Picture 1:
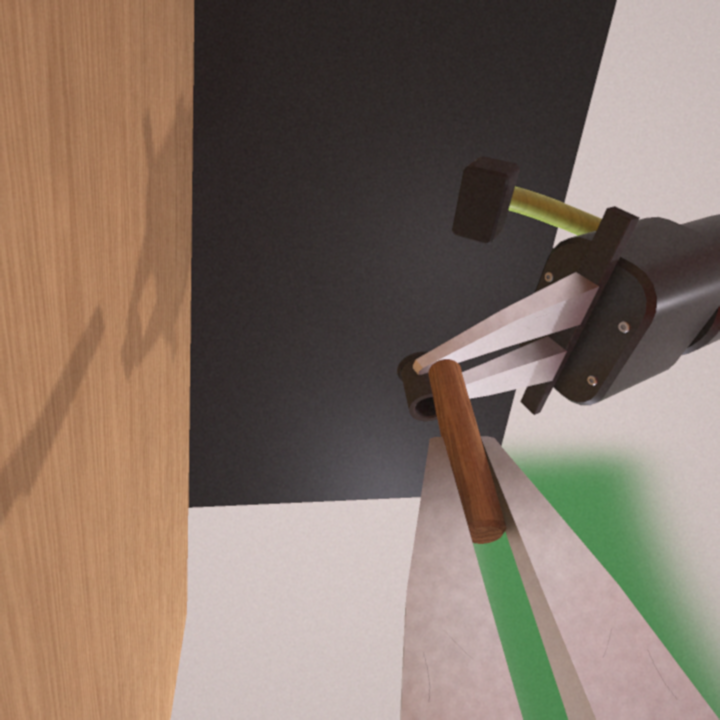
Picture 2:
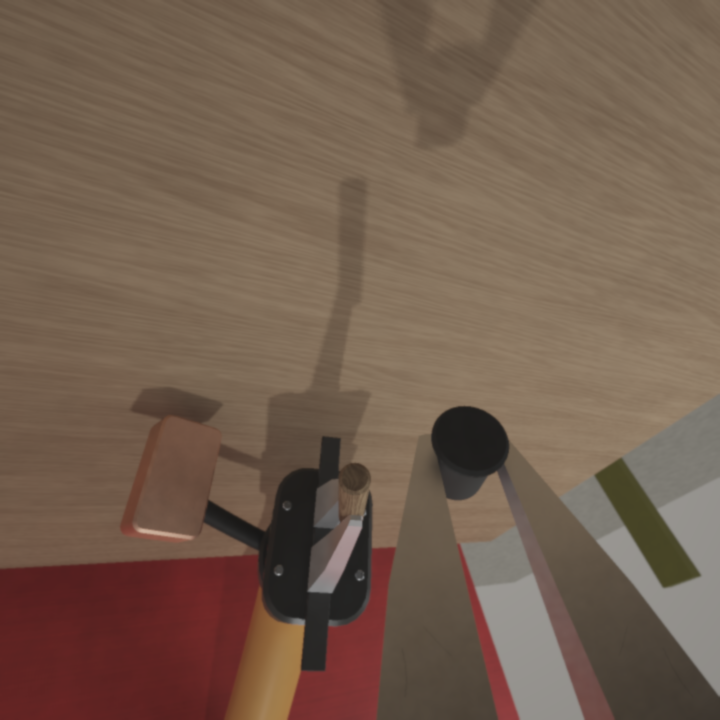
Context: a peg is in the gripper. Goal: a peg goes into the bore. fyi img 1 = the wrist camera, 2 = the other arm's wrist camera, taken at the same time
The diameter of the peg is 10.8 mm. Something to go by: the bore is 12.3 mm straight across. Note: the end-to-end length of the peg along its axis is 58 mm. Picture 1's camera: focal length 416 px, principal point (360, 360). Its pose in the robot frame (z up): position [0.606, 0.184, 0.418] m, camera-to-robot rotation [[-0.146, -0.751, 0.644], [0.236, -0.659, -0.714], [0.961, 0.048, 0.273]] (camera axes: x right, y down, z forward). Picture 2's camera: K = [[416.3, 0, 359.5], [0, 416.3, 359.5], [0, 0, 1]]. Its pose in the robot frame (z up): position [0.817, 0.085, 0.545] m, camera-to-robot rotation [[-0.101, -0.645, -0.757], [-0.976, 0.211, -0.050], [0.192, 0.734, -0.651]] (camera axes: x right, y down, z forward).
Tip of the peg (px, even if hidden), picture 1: (443, 368)
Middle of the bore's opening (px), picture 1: (430, 408)
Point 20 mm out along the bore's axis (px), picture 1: (441, 449)
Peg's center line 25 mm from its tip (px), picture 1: (457, 425)
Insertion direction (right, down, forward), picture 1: [-0.08, -0.68, 0.72]
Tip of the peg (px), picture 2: (354, 477)
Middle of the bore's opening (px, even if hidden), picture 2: (454, 472)
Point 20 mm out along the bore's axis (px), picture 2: (443, 494)
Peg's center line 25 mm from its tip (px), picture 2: (352, 497)
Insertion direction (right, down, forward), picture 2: [0.00, -0.60, -0.80]
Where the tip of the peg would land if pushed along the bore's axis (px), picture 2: (354, 467)
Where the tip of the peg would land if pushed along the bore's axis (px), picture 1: (438, 352)
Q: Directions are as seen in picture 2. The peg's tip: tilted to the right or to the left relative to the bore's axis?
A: Right
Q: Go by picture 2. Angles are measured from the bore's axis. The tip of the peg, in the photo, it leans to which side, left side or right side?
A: right
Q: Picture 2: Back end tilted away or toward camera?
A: away
